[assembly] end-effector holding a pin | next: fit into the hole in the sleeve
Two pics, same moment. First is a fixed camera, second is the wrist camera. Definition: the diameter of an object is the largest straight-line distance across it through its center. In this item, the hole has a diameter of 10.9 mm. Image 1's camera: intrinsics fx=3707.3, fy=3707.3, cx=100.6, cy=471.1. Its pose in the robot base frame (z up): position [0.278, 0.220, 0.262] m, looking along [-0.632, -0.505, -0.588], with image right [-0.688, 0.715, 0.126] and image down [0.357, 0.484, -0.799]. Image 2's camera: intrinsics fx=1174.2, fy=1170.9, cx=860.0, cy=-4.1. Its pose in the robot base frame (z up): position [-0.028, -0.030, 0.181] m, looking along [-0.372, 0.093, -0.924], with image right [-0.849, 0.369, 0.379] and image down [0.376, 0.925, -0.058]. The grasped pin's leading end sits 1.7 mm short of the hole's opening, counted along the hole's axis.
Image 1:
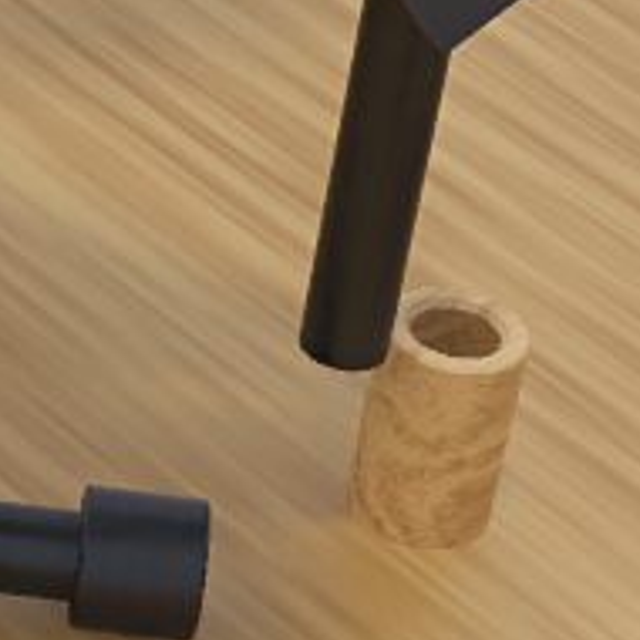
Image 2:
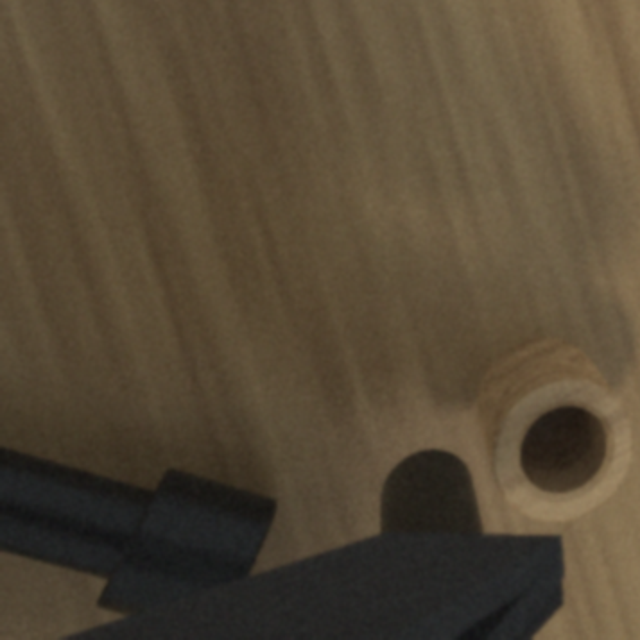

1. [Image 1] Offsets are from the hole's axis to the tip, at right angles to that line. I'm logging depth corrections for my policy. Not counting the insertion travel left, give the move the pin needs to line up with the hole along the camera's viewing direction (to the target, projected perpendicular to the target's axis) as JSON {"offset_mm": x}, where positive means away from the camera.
{"offset_mm": 11.0}

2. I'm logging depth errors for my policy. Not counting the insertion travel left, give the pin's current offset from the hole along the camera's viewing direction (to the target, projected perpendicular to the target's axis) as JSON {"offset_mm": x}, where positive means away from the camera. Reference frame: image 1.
{"offset_mm": -11.0}

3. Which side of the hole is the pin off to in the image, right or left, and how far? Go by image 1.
Left, 12.4 mm

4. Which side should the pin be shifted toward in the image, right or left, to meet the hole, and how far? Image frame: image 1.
Right, 12.4 mm

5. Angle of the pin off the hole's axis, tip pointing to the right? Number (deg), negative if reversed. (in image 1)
0

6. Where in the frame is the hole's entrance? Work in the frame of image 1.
[456, 327]

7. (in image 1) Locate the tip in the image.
[343, 345]

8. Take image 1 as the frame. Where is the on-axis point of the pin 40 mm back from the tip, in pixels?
[404, 42]

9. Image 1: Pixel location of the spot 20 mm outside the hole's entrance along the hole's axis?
[488, 183]

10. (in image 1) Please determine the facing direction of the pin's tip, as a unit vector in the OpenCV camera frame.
[-0.13, 0.80, 0.59]

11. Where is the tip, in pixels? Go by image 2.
[427, 493]

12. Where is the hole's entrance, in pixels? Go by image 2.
[565, 451]

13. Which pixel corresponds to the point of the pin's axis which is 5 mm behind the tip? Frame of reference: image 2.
[428, 508]

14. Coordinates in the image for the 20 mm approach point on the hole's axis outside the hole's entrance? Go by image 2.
[591, 505]

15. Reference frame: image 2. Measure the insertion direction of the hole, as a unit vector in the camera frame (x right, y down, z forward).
[-0.38, 0.06, 0.92]

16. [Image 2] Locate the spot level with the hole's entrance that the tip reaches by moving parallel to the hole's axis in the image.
[426, 489]

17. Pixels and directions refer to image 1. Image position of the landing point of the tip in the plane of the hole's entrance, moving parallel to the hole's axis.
[341, 357]
